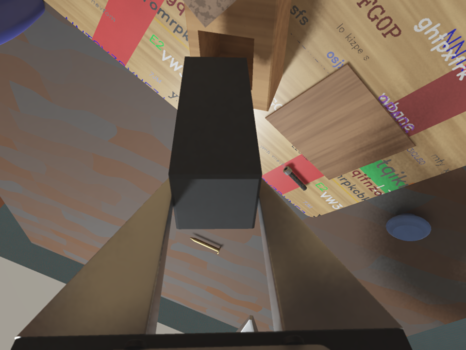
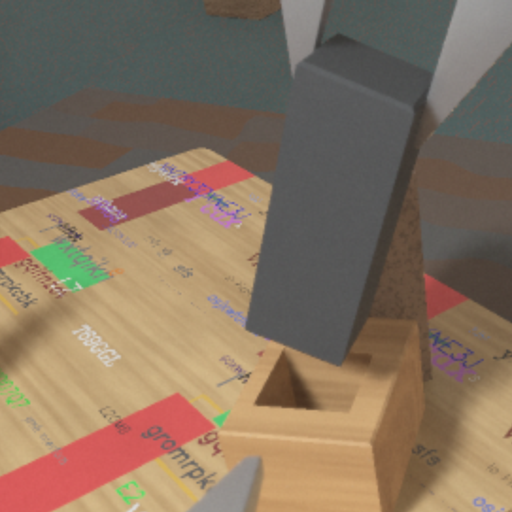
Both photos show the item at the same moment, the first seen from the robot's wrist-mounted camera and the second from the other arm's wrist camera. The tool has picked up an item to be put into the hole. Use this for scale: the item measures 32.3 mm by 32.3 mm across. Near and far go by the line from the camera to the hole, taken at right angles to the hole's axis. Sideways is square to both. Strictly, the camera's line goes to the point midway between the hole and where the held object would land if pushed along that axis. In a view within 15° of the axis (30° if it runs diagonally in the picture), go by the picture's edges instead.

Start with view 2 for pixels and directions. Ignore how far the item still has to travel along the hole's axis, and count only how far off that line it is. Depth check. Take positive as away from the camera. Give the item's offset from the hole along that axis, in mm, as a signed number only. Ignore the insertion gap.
-1.0
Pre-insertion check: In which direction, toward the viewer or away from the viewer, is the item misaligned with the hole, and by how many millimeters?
Toward the viewer, 1.0 mm
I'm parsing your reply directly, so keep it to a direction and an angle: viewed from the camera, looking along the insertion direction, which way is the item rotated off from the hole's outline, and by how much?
clockwise 2°
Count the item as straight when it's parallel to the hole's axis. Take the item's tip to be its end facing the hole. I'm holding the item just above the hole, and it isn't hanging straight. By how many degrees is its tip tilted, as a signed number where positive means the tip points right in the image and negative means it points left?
-20°
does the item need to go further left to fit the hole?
yes
